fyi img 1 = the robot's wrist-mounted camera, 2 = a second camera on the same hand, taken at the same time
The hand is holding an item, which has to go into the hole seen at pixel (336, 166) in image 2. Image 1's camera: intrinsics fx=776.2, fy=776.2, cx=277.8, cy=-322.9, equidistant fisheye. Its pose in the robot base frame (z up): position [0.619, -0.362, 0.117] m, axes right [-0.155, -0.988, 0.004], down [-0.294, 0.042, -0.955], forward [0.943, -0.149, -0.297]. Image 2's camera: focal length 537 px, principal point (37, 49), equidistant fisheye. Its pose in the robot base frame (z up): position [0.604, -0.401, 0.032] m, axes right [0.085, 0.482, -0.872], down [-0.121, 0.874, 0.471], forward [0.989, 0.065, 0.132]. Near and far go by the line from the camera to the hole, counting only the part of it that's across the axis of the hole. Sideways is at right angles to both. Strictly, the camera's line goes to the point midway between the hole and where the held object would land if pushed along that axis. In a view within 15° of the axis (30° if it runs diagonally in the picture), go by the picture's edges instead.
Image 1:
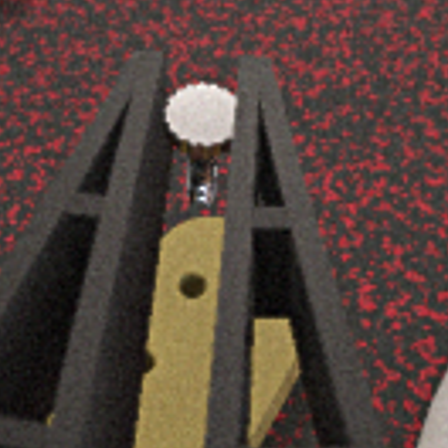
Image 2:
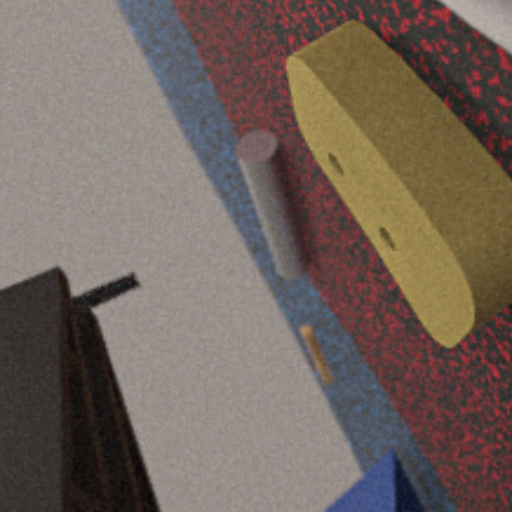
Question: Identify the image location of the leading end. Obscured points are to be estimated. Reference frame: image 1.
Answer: (200, 195)
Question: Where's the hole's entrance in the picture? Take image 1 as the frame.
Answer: (191, 285)
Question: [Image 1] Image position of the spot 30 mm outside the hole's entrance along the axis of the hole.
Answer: (173, 169)
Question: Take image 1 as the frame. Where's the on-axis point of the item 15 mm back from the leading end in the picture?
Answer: (203, 121)
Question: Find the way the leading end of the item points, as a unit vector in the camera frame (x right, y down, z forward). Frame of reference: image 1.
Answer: [-0.09, 0.92, 0.38]
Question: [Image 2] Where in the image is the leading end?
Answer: (137, 278)
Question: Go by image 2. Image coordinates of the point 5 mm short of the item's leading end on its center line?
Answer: (104, 293)
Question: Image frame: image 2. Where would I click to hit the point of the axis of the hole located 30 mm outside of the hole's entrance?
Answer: (162, 261)
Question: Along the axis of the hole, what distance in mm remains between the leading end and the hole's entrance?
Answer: 33.4 mm
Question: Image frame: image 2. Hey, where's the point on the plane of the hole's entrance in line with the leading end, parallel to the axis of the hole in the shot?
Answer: (349, 164)
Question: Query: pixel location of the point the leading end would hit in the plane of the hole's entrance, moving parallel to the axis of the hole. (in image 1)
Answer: (216, 321)
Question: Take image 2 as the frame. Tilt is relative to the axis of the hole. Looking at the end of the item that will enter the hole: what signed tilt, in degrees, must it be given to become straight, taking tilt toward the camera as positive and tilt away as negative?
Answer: 7°
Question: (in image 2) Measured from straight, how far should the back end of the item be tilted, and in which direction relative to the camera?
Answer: 7°, away from the camera
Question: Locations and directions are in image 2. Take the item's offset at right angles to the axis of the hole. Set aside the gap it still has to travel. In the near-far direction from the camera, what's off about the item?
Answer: It's too near the camera.
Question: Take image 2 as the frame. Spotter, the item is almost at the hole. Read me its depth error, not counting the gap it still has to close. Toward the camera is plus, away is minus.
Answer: +7.0 mm
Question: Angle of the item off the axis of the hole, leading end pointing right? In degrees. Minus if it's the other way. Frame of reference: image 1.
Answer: -4
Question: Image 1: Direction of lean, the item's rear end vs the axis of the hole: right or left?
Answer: Right
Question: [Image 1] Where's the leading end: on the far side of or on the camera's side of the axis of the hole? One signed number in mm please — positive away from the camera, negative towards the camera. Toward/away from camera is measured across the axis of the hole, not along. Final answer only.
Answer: -6.6
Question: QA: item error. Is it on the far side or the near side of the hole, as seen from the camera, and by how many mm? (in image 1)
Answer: Near side, 6.6 mm
